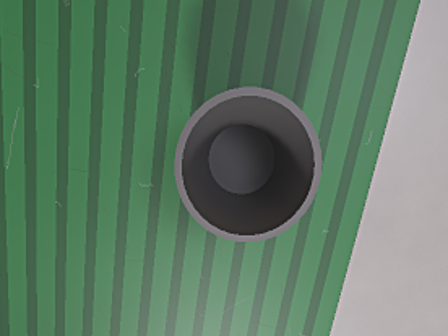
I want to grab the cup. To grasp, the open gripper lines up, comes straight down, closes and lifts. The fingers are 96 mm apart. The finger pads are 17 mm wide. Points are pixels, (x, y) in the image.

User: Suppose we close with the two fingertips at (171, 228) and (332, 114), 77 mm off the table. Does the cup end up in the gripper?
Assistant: Yes
